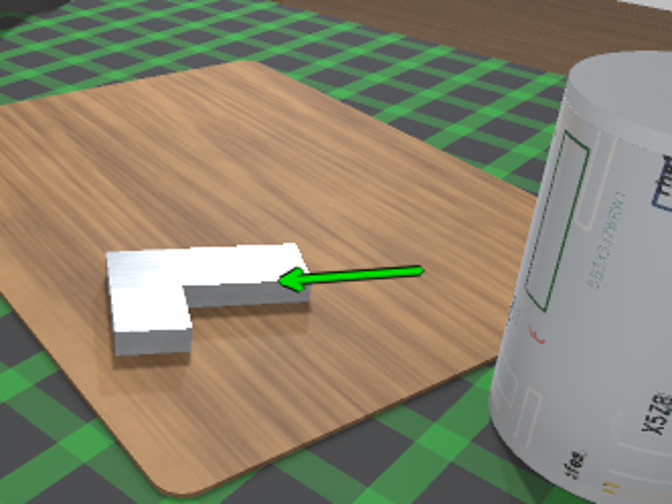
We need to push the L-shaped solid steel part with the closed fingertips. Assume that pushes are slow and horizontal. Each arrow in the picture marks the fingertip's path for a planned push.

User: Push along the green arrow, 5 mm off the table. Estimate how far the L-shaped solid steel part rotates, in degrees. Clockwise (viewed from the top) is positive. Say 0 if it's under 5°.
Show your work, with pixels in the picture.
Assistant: The push goes from [419, 270] to [283, 280].
In the picture, it goes mostly left.
The center of mass is at [192, 287].
The push's line passes through the center of mass.
Pushing left, through the center of mass, slides it with almost no turn.
Answer: 0
